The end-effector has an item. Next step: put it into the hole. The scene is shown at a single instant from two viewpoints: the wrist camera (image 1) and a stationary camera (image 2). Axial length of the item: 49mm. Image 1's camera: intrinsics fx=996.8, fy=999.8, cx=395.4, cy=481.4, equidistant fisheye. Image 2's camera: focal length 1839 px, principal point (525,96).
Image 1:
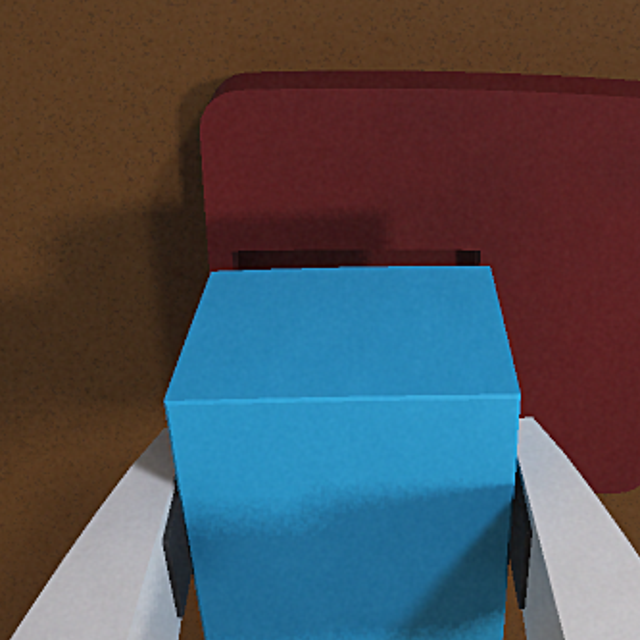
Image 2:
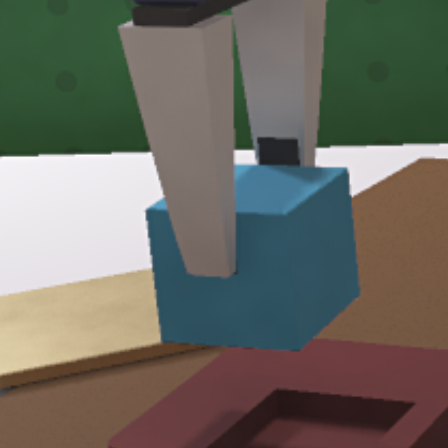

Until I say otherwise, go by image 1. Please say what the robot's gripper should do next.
Move the item 15.5 mm farther from the camera. Then guide it straight in.

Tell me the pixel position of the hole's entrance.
(356,358)

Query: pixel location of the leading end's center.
(354,387)

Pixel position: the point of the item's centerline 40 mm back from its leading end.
(349,507)

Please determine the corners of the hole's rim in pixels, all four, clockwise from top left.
(231,251), (480,250), (467,455), (247,456)

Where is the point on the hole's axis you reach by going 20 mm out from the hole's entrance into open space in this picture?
(356,401)

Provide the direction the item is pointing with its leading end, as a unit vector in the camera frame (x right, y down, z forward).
[-0.01, -0.58, 0.82]

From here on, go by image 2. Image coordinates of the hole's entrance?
(311,426)

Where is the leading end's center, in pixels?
(263,318)

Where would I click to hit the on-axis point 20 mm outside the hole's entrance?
(307,374)

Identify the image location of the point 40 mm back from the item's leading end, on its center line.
(251,211)

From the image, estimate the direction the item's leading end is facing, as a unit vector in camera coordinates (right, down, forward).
[0.07, 0.96, 0.25]

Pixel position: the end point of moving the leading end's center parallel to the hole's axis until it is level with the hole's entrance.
(272,422)

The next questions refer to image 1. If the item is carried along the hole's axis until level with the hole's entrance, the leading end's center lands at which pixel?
(355,301)

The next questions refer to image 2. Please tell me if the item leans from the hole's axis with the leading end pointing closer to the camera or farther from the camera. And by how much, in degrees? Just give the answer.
Farther, 1°

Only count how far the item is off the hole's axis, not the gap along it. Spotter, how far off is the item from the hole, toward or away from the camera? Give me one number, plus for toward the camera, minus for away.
-7.1 mm

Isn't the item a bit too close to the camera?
No

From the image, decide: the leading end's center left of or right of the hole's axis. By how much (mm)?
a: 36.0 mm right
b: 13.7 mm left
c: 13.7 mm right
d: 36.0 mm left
b

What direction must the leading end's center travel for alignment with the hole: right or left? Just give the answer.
Right
